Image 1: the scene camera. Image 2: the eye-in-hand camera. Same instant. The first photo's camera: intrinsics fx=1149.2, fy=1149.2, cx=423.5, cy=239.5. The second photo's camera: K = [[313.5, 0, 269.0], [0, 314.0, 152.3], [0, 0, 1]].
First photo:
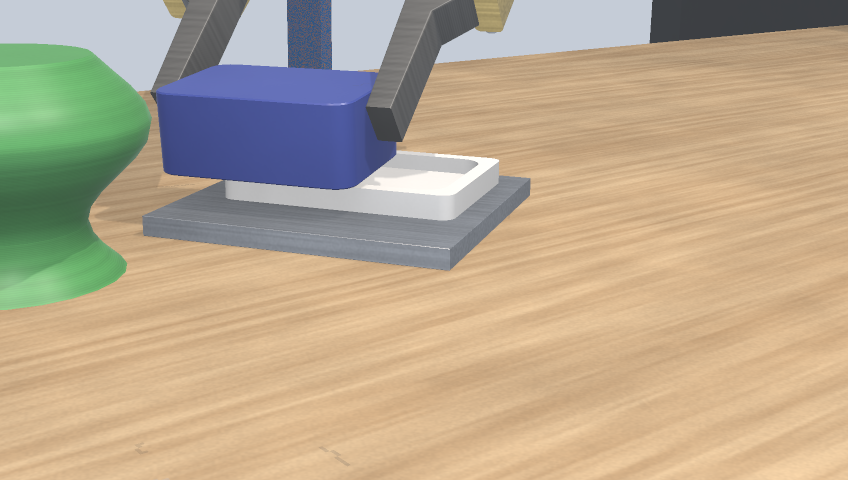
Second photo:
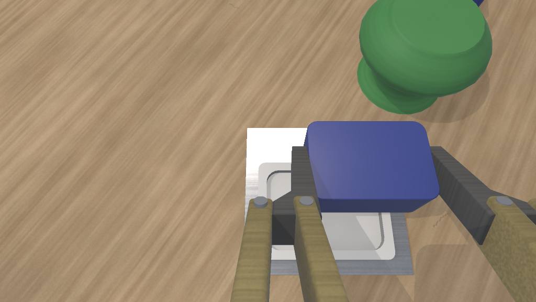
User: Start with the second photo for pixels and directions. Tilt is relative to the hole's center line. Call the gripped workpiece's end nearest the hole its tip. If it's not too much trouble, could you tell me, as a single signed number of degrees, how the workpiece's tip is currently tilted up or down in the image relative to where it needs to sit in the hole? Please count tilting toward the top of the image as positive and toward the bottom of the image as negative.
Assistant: -4°
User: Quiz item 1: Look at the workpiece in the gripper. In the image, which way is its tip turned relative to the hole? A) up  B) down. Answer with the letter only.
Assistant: B
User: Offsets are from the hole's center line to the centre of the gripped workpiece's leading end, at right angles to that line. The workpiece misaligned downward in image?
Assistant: No
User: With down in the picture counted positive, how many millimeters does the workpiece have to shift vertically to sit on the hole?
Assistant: 16 mm
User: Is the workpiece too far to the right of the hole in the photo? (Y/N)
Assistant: Y
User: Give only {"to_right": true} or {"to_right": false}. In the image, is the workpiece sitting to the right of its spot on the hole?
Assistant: {"to_right": true}
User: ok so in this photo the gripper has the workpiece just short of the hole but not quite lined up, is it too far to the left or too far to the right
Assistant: too far to the right
